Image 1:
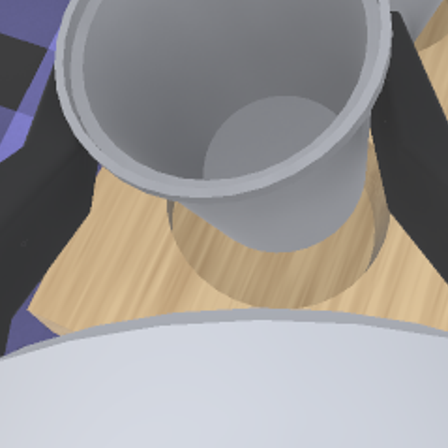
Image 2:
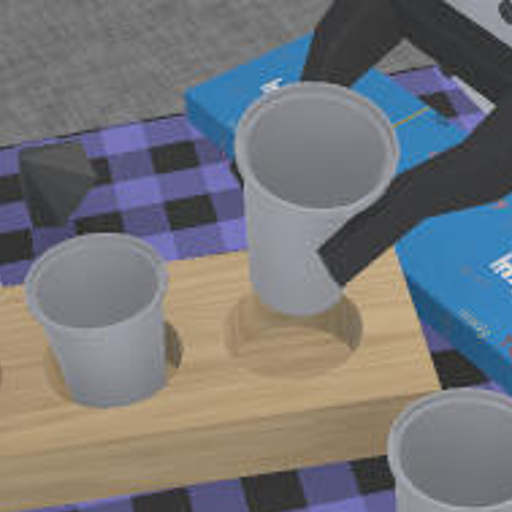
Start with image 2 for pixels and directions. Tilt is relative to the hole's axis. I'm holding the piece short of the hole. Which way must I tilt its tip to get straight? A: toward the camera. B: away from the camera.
A
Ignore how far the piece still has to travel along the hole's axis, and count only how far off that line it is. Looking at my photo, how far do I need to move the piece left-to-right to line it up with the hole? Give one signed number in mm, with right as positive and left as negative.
-1.9 mm
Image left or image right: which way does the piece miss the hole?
Image right
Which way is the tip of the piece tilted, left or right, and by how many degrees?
Left, 6.5 degrees
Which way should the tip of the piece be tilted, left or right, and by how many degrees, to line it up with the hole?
Right, 6.5 degrees
